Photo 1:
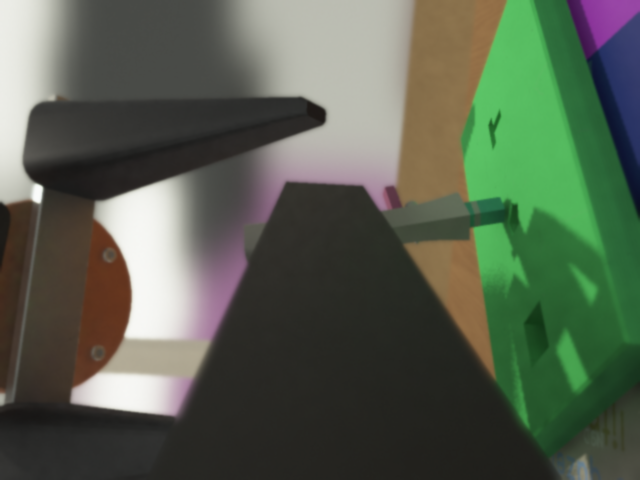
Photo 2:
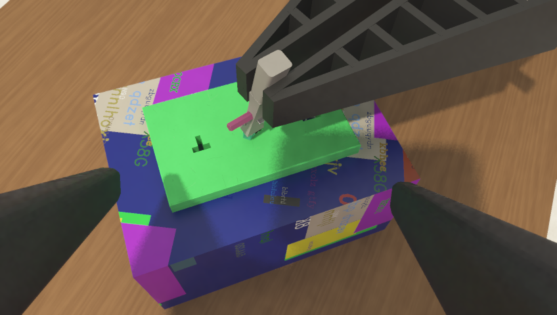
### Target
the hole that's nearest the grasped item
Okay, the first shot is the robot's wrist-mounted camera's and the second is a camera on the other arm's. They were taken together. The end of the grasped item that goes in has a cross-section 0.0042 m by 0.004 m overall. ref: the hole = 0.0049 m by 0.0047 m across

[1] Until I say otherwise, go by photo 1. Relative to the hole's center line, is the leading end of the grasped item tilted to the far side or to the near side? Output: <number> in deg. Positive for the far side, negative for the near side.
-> -1

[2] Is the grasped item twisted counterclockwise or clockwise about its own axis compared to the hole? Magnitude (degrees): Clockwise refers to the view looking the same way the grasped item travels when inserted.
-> 19 degrees counterclockwise

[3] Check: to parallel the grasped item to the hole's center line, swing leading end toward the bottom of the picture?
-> Yes

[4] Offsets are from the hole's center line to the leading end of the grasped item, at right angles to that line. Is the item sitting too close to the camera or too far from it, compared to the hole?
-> Too far
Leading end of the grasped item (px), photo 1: (501, 209)
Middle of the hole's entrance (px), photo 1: (513, 218)
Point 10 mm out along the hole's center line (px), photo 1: (449, 214)
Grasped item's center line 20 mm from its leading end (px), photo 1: (379, 229)
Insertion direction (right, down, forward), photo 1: [1.00, 0.05, 0.04]
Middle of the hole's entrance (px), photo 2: (255, 126)
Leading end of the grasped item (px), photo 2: (247, 134)
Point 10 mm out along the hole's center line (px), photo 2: (255, 109)
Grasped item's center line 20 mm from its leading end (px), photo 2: (259, 105)
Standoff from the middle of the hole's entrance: 1 mm
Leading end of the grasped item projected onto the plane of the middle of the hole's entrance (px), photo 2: (248, 135)
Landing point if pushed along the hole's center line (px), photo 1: (504, 209)

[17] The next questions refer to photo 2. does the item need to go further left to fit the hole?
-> no

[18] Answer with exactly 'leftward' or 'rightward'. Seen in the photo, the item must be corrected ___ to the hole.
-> rightward
